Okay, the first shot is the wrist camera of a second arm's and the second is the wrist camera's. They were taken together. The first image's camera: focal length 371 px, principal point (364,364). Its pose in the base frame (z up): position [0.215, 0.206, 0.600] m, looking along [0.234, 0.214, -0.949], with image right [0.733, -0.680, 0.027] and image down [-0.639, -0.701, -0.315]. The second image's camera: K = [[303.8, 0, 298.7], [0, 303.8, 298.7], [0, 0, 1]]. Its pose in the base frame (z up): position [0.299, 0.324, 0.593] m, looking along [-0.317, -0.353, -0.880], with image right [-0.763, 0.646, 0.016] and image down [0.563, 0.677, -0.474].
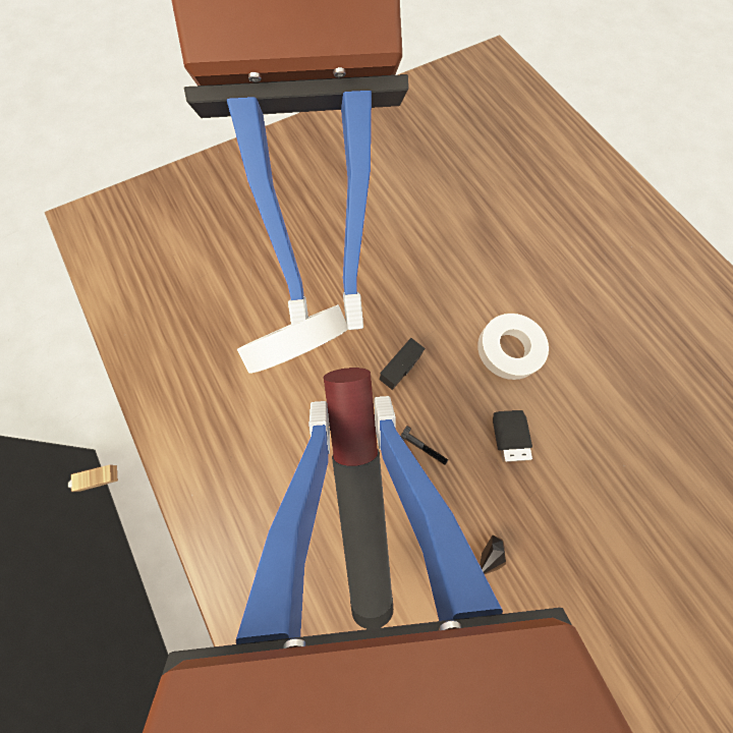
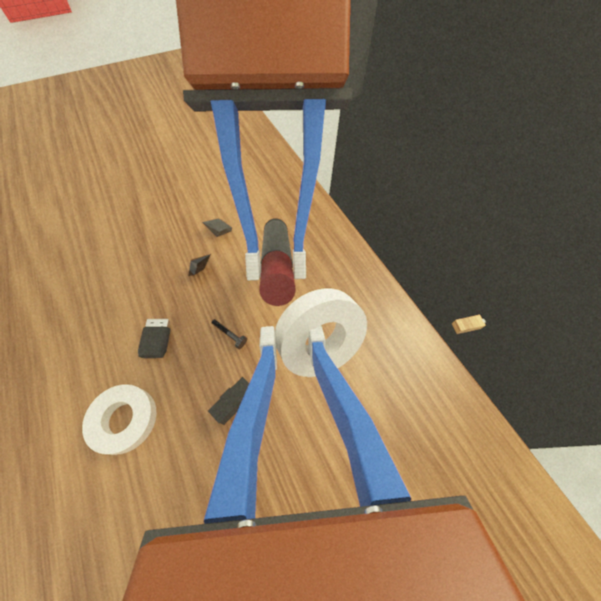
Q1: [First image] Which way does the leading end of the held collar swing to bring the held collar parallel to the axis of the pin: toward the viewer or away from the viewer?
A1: away
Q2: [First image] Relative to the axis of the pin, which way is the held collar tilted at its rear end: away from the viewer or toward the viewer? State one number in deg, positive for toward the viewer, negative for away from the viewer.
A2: -6.5
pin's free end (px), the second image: (277,290)
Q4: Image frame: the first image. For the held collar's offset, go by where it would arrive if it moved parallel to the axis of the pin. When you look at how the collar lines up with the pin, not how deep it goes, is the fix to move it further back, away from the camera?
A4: No
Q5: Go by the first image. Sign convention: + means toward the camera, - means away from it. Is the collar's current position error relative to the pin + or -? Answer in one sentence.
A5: The error is -.
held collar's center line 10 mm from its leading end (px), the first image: (291,332)
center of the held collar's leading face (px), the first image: (299,349)
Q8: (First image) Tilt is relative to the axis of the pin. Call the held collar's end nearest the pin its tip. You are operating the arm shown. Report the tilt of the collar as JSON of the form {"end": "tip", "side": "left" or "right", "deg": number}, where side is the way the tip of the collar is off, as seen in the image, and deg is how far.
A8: {"end": "tip", "side": "right", "deg": 17.1}
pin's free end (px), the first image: (347,374)
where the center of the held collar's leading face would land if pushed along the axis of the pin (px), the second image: (315,320)
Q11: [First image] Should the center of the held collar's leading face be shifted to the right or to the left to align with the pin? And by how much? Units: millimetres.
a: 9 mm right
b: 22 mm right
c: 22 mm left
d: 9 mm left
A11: b
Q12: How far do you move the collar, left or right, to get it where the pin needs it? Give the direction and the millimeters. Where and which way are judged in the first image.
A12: 22 mm right
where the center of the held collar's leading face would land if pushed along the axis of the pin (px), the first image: (301,366)
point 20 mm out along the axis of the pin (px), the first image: (342,333)
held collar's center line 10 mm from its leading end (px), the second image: (323,337)
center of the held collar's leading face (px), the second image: (316,328)
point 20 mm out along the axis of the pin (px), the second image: (278,305)
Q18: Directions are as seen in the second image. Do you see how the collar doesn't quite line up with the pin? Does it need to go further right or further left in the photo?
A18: It needs to go further left.
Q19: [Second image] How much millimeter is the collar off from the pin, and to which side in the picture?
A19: 21 mm to the right
